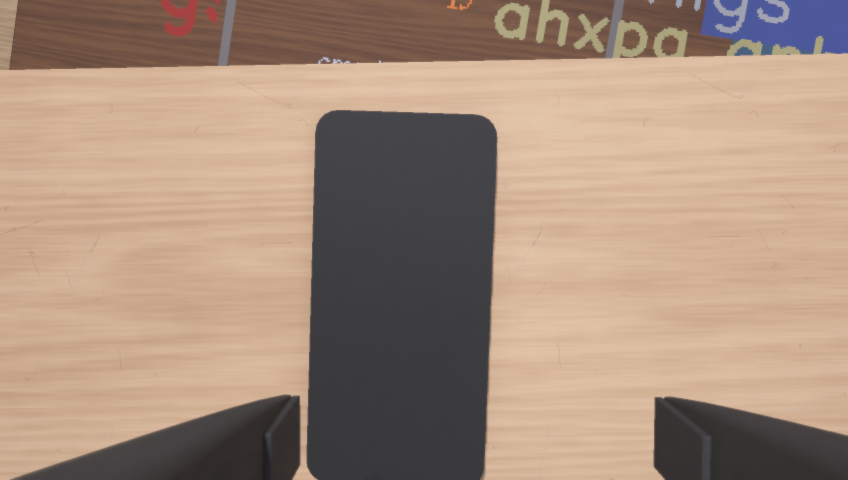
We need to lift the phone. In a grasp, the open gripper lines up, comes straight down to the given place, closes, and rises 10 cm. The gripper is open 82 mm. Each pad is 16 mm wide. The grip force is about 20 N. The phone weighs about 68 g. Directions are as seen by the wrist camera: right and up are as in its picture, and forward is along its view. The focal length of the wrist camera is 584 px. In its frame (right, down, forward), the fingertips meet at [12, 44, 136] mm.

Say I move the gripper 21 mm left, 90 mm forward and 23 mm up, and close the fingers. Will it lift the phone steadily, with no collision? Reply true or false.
true
